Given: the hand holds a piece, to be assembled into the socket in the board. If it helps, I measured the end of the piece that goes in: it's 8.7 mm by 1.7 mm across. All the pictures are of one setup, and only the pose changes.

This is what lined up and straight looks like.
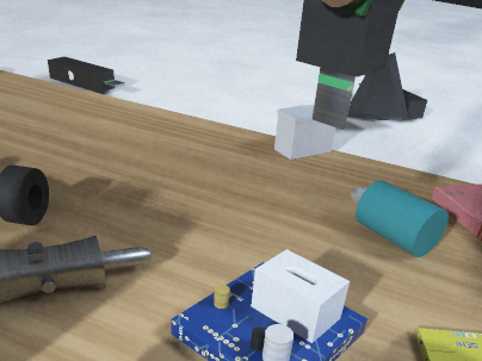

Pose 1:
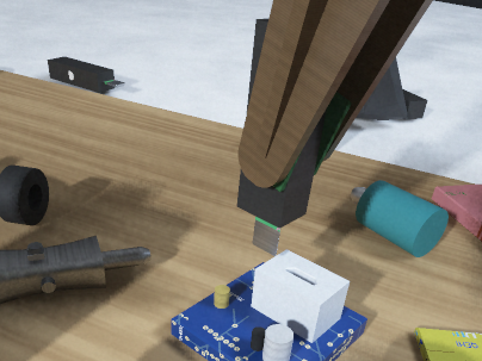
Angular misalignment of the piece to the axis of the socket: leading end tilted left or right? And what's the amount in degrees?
Left, 1 deg
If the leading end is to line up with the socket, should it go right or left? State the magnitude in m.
Right, 0.0112 m
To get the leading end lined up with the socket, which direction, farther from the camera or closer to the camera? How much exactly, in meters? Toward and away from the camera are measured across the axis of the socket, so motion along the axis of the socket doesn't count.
Closer, 0.0066 m
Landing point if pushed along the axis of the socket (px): (264, 256)
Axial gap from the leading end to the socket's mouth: 0.0024 m

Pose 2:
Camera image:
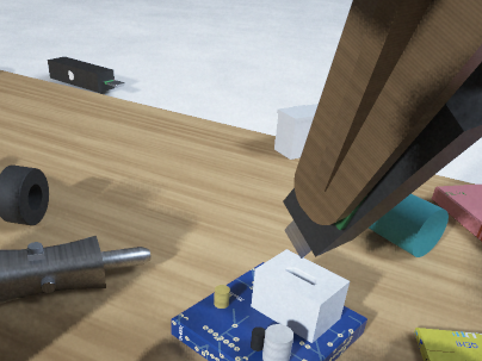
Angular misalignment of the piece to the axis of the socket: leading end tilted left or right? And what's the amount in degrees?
Left, 21 deg
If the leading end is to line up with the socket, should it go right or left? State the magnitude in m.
Right, 0.0033 m
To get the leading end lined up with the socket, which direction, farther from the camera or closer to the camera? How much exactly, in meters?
Farther, 0.0056 m
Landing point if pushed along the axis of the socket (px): (288, 285)
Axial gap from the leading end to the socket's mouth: 0.0131 m

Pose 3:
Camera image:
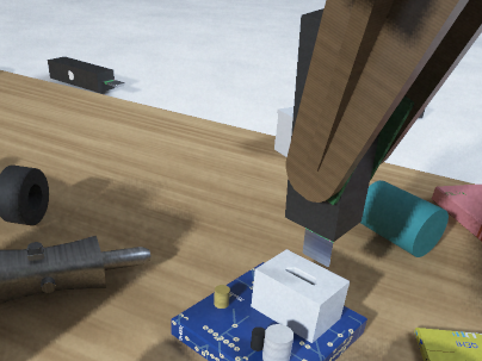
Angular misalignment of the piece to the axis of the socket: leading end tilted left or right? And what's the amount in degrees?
Right, 3 deg
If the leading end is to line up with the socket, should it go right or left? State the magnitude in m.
Left, 0.0031 m
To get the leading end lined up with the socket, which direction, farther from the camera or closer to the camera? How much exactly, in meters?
Farther, 0.0015 m
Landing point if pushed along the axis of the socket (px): (313, 280)
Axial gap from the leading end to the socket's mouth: 0.0070 m

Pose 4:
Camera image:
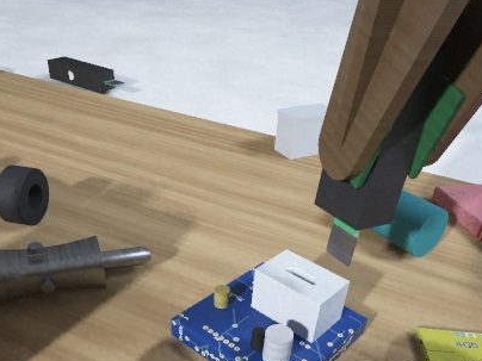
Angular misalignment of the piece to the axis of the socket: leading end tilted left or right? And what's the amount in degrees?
Left, 3 deg
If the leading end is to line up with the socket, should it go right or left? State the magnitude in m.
Left, 0.0085 m
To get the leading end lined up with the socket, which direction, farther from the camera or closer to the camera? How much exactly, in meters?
Farther, 0.0040 m
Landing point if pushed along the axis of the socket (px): (331, 289)
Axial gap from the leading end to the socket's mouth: 0.0101 m

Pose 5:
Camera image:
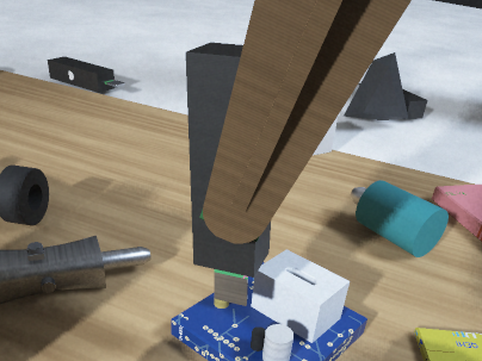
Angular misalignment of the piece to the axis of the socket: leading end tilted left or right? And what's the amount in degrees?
Right, 3 deg
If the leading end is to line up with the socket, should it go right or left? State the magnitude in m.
Right, 0.0174 m
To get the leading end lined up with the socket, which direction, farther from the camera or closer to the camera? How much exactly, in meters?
Farther, 0.0156 m
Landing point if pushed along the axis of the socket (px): (231, 301)
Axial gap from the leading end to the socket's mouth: 0.0004 m

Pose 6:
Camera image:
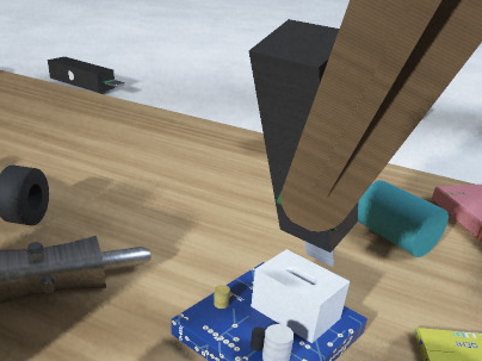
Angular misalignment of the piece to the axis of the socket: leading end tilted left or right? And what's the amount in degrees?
Right, 11 deg
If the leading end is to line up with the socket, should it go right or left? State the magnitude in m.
Left, 0.0042 m
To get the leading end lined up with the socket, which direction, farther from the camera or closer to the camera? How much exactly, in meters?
Farther, 0.0018 m
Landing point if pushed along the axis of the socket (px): (316, 281)
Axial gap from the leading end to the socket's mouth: 0.0075 m

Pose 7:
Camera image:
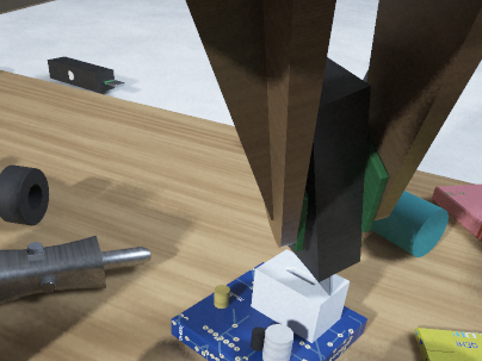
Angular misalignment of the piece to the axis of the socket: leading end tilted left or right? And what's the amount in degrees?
Right, 9 deg
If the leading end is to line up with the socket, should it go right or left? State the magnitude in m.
Left, 0.0061 m
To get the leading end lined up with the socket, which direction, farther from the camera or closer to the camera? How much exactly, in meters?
Farther, 0.0037 m
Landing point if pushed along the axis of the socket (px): (323, 287)
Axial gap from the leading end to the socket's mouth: 0.0008 m
